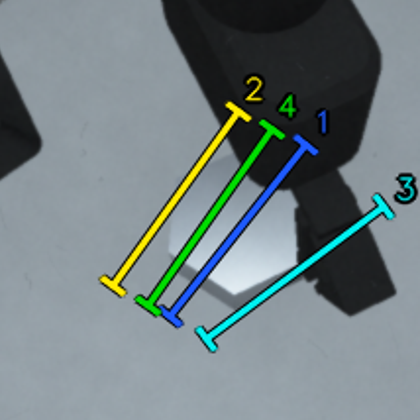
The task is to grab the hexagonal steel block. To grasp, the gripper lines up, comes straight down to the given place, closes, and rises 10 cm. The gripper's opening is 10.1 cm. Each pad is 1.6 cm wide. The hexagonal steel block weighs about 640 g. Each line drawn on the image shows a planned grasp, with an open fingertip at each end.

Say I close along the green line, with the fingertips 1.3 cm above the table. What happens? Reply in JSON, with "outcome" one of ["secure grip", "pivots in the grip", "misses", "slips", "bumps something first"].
{"outcome": "secure grip"}
